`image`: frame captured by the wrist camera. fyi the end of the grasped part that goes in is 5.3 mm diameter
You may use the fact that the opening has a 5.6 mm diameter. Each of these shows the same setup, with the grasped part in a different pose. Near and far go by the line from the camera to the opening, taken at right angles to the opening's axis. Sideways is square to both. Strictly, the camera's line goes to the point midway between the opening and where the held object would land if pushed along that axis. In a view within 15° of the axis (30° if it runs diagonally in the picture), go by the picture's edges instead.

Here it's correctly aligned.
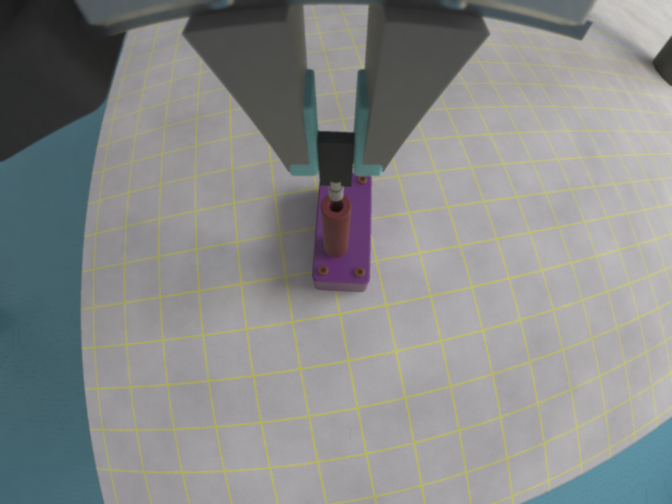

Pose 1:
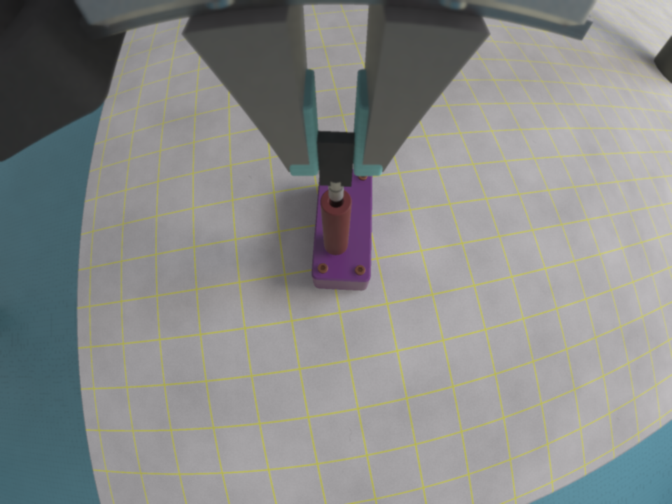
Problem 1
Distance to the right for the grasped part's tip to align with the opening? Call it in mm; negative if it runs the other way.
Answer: 0.0
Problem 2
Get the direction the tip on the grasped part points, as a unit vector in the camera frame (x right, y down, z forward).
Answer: [0.00, 0.32, 0.95]

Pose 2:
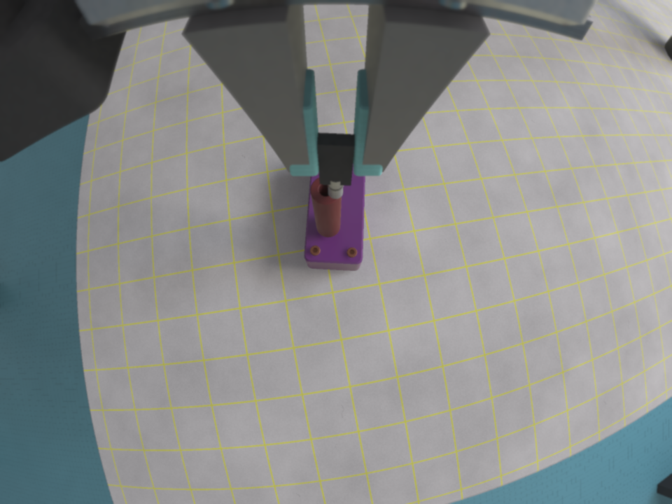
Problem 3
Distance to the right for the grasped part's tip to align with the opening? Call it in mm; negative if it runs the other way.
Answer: -3.5
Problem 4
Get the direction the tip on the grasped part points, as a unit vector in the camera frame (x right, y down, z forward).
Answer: [-0.01, 0.28, 0.96]

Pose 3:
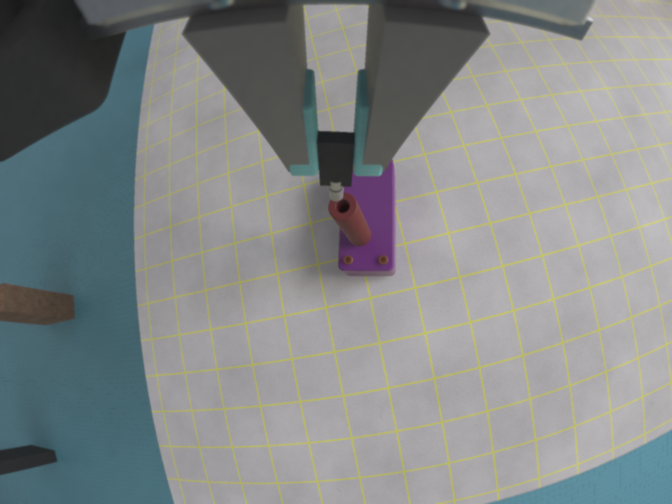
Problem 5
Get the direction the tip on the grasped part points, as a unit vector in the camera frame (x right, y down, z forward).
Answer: [0.00, 0.32, 0.95]

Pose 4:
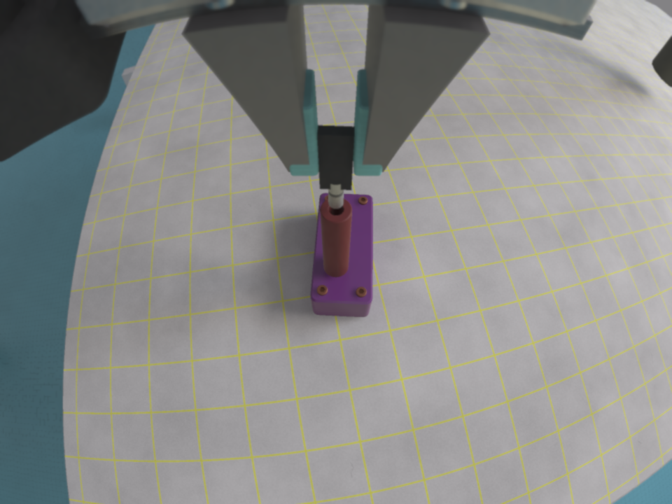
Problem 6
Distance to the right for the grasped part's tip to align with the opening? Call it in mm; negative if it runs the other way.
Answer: 0.1
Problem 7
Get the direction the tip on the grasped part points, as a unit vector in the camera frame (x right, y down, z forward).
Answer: [0.00, 0.48, 0.88]

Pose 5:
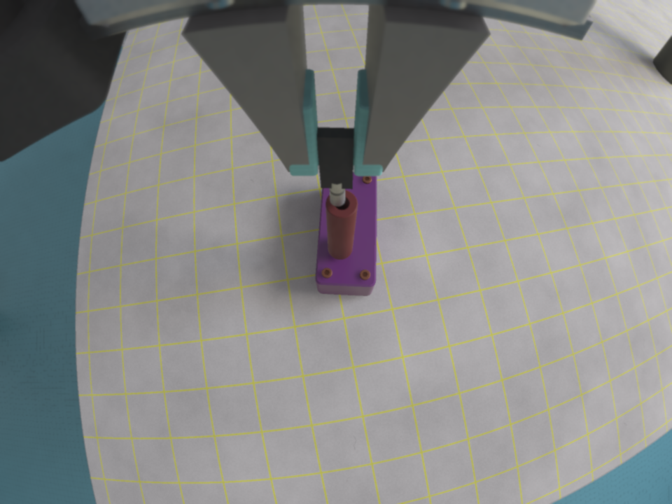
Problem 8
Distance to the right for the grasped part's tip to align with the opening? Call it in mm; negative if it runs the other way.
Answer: 1.5
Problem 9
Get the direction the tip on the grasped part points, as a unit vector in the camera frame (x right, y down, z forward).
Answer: [0.02, 0.43, 0.90]

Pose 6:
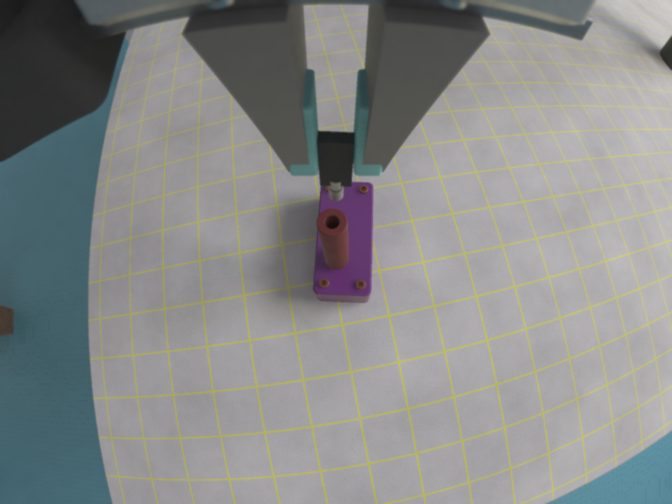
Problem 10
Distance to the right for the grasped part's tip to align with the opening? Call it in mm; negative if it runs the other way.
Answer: -2.6
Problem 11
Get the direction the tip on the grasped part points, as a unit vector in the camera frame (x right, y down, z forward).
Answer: [0.00, 0.32, 0.95]

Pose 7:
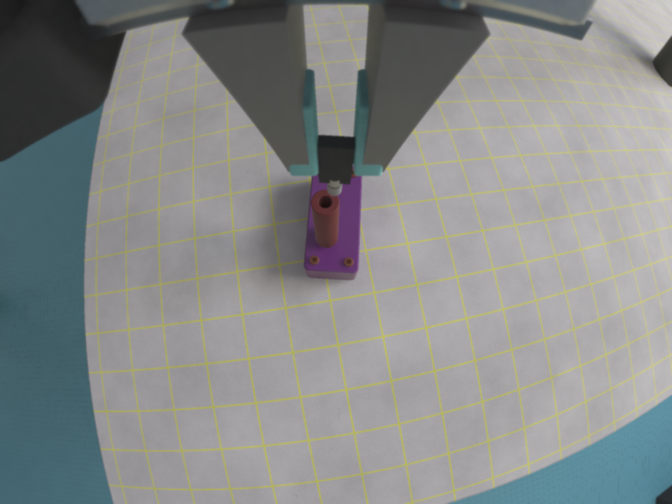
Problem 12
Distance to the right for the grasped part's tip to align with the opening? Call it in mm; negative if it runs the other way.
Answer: -3.6
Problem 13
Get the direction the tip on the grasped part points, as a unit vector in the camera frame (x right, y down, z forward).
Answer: [-0.02, 0.22, 0.98]
